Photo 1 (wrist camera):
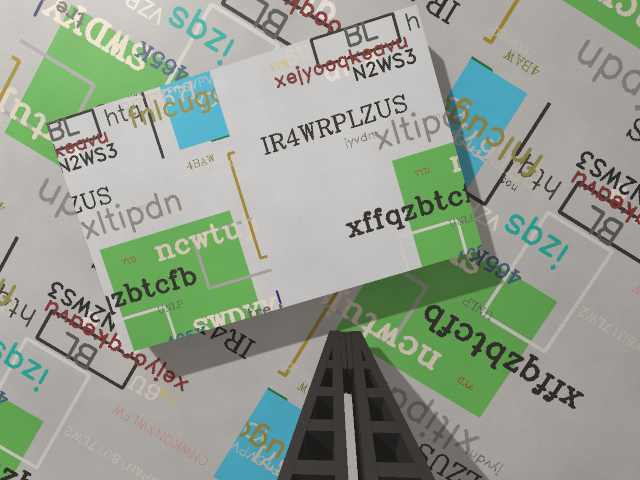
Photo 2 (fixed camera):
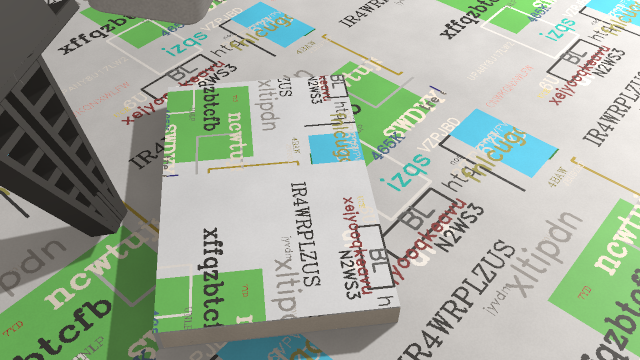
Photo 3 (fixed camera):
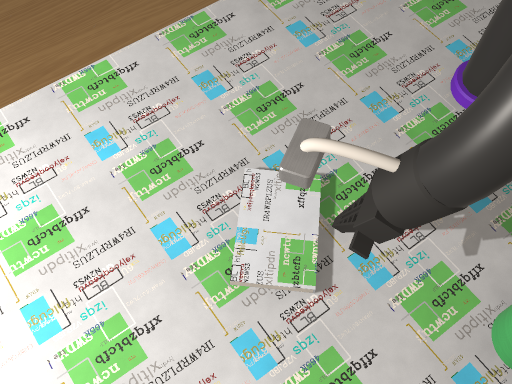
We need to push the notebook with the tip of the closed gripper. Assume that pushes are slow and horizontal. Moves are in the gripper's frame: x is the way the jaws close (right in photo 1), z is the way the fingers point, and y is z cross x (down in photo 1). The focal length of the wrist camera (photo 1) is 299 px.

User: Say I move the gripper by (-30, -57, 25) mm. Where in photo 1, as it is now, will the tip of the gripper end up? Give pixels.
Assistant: (277, 198)

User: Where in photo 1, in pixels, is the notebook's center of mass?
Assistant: (267, 188)

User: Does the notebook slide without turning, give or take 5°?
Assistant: Yes

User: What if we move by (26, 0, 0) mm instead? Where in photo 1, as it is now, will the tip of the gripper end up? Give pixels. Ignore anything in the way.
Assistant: (404, 345)
